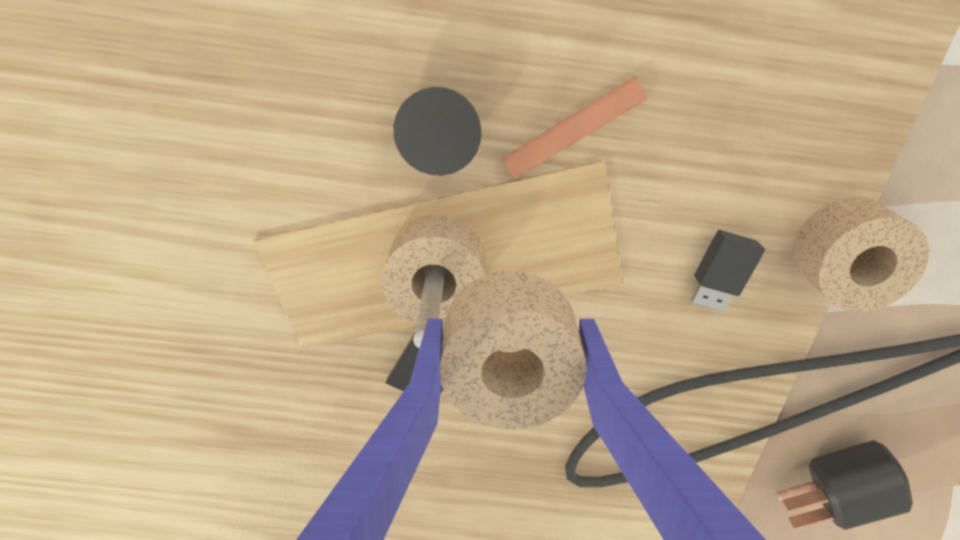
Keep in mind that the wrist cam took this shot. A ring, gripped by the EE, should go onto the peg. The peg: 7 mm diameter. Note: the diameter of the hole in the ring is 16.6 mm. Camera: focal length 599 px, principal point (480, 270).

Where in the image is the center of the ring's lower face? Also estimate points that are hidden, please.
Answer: (509, 328)
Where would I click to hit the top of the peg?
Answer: (424, 341)
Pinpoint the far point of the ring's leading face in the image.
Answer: (505, 381)
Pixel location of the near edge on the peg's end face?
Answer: (424, 334)
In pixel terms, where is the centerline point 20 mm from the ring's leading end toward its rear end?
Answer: (512, 369)
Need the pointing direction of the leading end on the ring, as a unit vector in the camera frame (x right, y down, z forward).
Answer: [0.01, -0.45, 0.89]
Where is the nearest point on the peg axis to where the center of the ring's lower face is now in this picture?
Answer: (422, 355)
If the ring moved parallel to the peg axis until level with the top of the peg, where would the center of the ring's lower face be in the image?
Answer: (509, 315)
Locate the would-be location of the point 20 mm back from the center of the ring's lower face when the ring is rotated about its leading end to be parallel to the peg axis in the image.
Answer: (512, 369)
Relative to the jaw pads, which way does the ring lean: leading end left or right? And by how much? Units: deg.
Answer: right, 1°
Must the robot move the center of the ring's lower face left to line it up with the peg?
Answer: yes
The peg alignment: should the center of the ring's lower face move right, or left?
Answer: left
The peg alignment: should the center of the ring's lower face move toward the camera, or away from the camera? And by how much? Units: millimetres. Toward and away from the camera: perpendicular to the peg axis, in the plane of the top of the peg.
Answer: away, 11 mm
